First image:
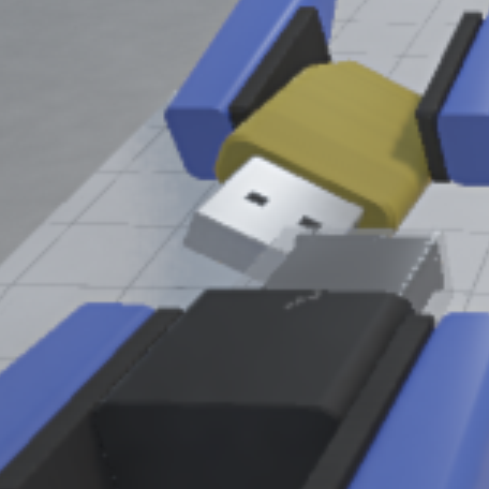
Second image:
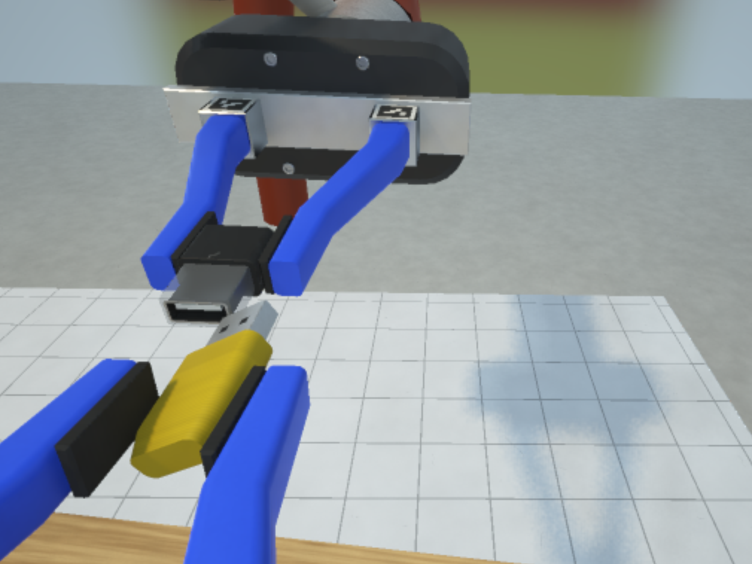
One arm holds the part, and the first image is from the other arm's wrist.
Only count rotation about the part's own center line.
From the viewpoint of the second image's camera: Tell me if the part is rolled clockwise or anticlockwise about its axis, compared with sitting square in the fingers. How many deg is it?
Anticlockwise, 29.2 deg
